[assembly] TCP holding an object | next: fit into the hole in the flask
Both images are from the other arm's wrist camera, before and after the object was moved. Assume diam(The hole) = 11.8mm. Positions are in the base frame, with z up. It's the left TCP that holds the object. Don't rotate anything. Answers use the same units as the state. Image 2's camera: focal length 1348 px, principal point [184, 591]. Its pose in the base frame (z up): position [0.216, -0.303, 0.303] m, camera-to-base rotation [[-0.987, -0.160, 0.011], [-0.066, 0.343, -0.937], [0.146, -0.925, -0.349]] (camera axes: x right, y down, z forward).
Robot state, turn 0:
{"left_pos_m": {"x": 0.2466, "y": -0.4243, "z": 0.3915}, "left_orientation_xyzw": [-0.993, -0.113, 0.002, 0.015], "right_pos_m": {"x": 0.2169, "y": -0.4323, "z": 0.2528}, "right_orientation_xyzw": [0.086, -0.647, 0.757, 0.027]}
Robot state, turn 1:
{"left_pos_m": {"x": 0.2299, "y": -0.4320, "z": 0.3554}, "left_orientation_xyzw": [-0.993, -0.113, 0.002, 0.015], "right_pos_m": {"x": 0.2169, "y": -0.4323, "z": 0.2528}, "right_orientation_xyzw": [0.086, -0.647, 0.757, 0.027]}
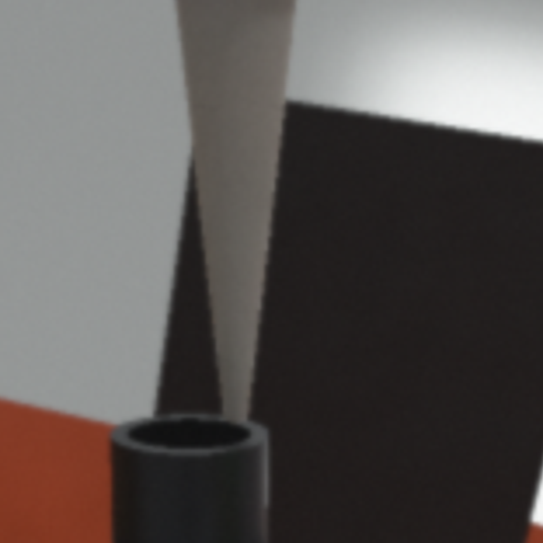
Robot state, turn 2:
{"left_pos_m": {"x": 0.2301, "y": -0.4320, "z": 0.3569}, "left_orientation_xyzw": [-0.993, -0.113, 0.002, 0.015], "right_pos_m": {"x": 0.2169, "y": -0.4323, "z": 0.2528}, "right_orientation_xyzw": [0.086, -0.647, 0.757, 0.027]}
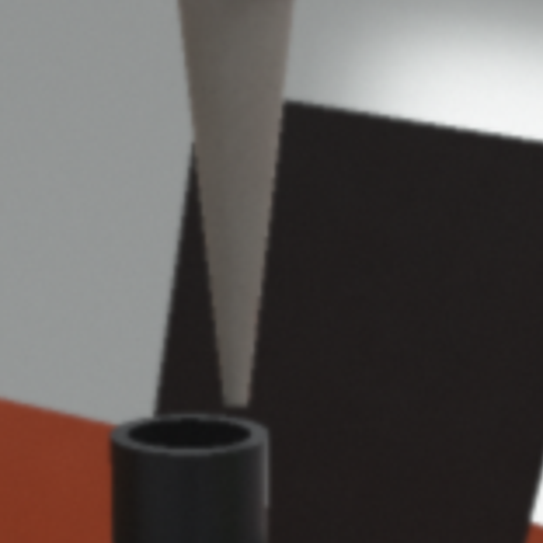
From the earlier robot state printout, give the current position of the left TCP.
{"x": 0.2301, "y": -0.4320, "z": 0.3569}

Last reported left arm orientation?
[-0.993, -0.113, 0.002, 0.015]
